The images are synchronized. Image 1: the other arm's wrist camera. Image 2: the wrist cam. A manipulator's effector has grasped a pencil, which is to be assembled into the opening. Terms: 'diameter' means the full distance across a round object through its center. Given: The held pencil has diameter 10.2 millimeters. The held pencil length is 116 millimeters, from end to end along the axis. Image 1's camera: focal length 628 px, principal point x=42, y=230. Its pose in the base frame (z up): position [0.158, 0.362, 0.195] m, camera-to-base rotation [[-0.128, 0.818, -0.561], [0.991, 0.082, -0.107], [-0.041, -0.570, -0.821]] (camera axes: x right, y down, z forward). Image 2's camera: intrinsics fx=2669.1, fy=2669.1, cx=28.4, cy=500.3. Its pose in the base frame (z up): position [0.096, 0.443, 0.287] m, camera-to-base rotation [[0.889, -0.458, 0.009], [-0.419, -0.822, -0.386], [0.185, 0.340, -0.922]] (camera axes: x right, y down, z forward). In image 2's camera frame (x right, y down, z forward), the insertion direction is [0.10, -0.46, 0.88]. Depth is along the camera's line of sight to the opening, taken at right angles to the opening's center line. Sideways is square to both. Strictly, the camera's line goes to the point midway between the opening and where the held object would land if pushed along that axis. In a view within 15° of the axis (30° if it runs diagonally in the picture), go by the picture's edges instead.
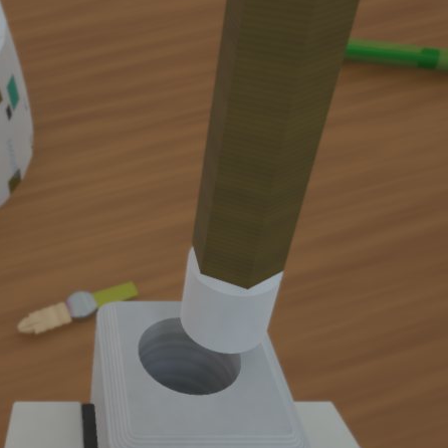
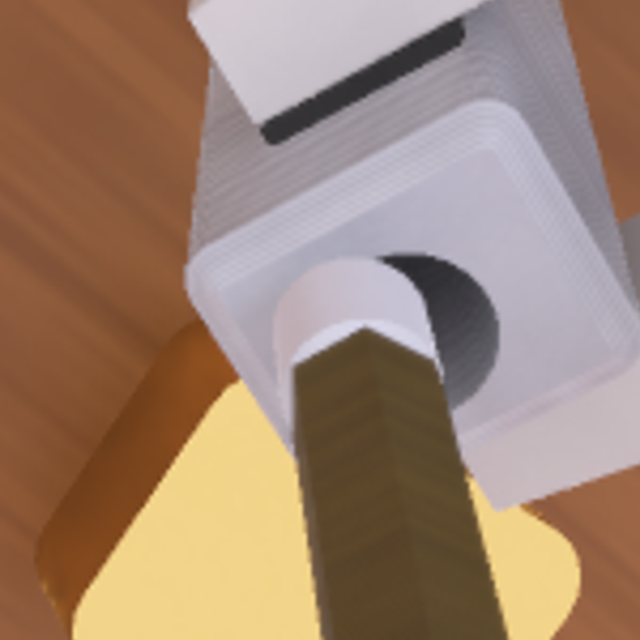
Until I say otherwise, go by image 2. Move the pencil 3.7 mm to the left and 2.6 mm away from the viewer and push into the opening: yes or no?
No. That move goes the wrong way. Swing the pencil's back end 4° to the left, pivoting on its leading end. Shift the pencil 3.7 mm to the right and 2.6 mm away from the viewer. Then slide it straight in.
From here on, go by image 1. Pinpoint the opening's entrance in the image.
x=188, y=353
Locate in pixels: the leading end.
x=221, y=325
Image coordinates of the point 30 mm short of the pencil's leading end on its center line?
x=267, y=108
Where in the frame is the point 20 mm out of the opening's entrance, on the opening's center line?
x=216, y=222
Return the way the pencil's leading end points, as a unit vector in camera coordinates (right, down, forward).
[0.05, 0.76, 0.65]
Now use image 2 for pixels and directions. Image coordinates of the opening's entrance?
x=406, y=339
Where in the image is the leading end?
x=348, y=323
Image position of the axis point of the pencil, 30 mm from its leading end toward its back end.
x=393, y=546
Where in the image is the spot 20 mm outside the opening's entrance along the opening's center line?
x=414, y=475
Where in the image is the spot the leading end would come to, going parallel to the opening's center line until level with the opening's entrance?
x=348, y=306
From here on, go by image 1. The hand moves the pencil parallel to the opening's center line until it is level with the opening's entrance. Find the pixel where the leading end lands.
x=218, y=340
